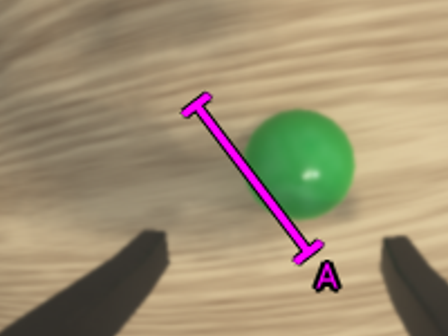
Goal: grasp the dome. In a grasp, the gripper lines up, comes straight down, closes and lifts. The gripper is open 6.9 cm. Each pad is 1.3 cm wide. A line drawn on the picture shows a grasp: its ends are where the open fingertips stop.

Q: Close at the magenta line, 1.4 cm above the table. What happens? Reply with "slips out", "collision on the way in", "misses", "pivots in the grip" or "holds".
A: slips out
